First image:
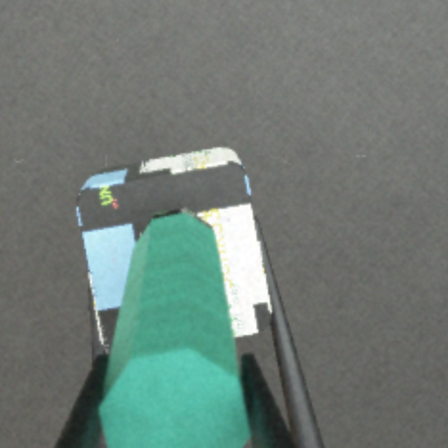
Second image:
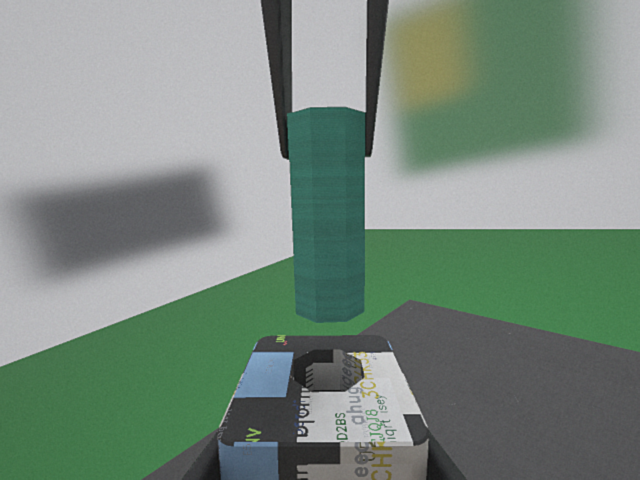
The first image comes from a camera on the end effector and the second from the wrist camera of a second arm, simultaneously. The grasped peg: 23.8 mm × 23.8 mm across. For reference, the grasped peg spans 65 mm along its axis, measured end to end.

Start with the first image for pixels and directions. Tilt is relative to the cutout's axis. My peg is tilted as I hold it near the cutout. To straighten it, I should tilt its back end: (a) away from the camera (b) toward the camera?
b

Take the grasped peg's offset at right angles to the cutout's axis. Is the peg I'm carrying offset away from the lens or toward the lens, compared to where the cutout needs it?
It's offset toward the lens.

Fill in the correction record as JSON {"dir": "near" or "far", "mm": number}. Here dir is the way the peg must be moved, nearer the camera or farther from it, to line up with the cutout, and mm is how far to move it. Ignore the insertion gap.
{"dir": "far", "mm": 5.7}

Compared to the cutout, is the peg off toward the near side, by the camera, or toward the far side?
Toward the near side, 5.7 mm.
